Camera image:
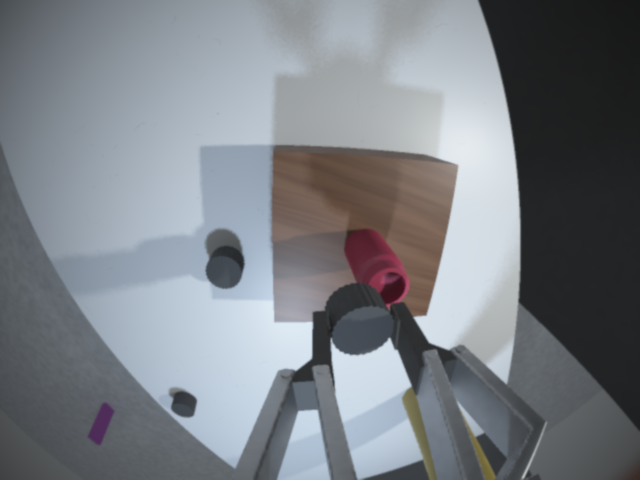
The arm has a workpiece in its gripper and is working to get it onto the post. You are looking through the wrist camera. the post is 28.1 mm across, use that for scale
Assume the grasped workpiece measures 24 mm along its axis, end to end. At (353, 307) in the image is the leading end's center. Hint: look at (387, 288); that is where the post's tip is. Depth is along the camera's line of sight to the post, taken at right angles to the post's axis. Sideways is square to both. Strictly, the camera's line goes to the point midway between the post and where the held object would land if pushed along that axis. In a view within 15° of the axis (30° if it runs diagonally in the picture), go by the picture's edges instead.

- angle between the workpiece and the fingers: 5°
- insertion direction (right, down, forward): [-0.11, -0.38, 0.92]
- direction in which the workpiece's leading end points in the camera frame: [-0.15, -0.39, 0.91]
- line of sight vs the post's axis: 37°
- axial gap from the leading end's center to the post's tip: 1.0 mm
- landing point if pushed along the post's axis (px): (352, 306)
